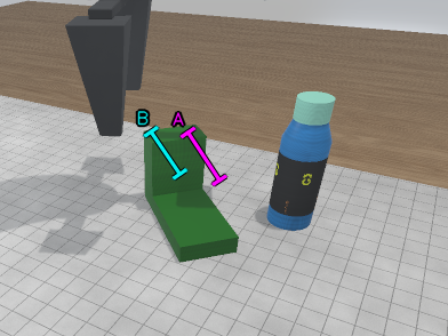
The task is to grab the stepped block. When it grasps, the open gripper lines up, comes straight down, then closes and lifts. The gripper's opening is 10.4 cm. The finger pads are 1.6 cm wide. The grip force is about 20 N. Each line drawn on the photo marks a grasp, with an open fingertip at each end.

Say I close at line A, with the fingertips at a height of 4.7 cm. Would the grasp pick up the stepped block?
Yes.
